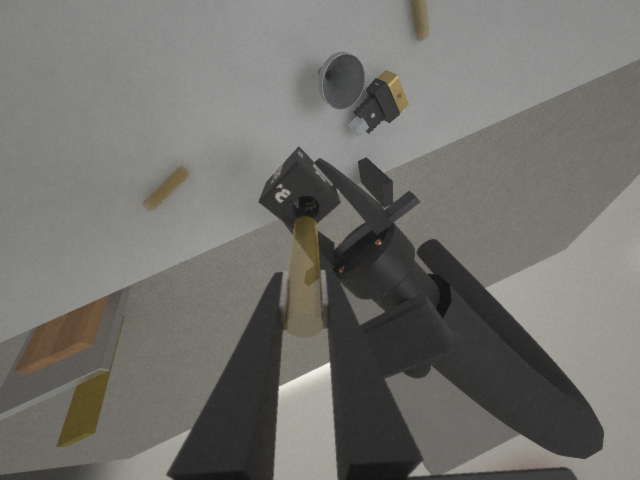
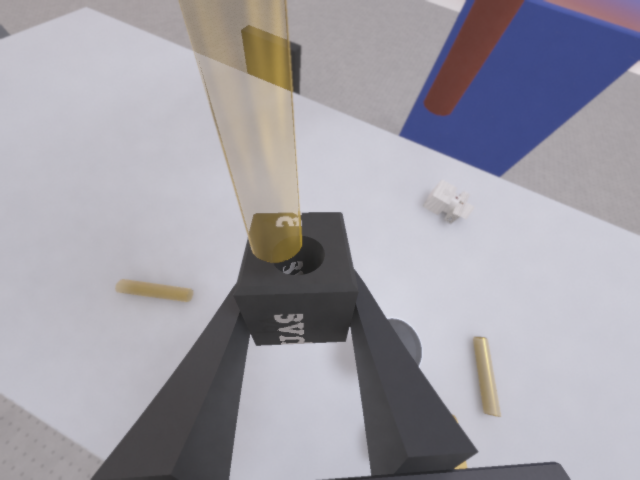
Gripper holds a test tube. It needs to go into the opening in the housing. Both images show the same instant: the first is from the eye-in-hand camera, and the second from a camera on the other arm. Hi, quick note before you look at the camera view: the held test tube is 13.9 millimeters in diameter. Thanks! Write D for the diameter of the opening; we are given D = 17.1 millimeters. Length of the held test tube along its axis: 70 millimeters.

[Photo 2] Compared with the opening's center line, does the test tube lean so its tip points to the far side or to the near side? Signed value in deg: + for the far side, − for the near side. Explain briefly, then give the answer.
Tip at [277, 245]
30 mm back along its center line: [257, 132]
If it were straight, that would be at [259, 132]
The difference has a component of 0.1 px to the far side
At about 1.92 px/mm, that's 0.1 / 1.92 = 0.1 mm
Its tail end leans asin(0.1 / 30) = 0° that way
Final answer: 0

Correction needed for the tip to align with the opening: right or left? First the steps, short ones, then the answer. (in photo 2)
Tip at [277, 245], opening at [298, 253]
Gap along the axis ≈ 8.7 mm
Pushed straight in, it lands at [280, 265]
Its miss has a component of 18.9 px left
Scale that way ≈ 3.23 px/mm
Offset = 18.9 / 3.23 = 5.9 mm
Final answer: right

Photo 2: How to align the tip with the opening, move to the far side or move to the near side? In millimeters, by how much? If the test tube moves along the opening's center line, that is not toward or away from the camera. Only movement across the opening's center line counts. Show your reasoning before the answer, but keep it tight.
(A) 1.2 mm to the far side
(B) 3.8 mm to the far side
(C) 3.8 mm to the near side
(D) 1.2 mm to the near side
Photo 2: tip at [277, 245], opening at [298, 253]
Photo 1: tip at [305, 225], opening at [306, 208]
Let g be the gap along the axis, d the offset away from photo 2's camera, and s the offset to the right in photo 2
s ≈ -5.9 mm
In photo 2 it looks 2.7 mm out along the axis: 0.67 g + 0.74 d + 0.04 s = 2.7
In photo 1 it looks 10.1 mm out along the axis: 0.44 g - 0.55 d - 0.71 s = 10.1
Solving: g = 8.6 mm, d = -3.8 mm
Final answer: B
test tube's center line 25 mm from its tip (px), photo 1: [305, 250]
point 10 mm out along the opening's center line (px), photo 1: [306, 216]
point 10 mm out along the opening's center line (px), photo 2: [296, 230]
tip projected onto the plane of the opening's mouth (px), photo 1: [305, 218]

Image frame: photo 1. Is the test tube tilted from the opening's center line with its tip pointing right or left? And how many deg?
1 degree right

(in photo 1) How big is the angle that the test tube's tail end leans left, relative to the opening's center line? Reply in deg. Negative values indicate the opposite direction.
1
